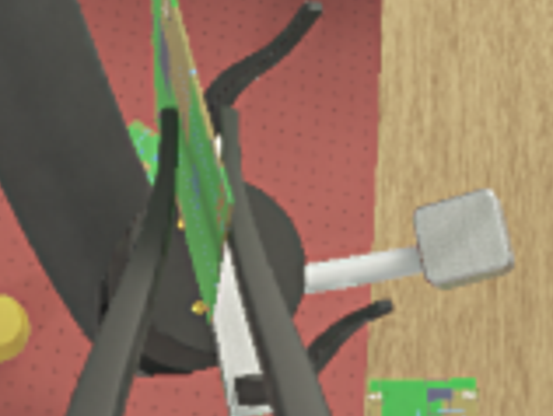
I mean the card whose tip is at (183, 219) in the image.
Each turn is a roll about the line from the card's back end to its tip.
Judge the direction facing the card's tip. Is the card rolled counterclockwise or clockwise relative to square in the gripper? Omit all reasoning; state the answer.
Clockwise
